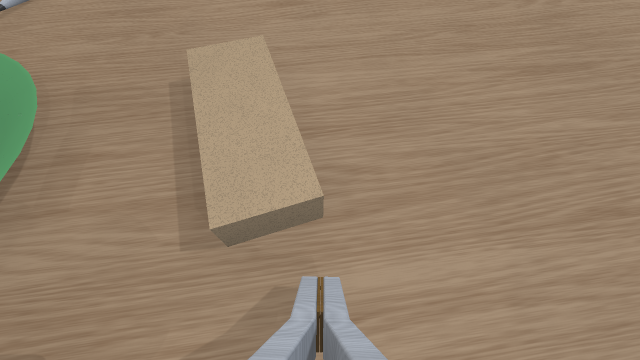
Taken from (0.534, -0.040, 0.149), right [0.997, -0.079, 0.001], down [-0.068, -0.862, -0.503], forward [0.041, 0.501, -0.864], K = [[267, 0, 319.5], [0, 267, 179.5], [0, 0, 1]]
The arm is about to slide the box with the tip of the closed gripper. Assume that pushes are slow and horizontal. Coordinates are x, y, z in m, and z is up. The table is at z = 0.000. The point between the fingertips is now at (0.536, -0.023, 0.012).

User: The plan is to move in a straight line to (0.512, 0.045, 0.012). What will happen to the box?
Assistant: It slides along with almost no turn.

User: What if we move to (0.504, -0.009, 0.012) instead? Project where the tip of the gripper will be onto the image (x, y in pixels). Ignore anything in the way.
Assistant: (254, 268)
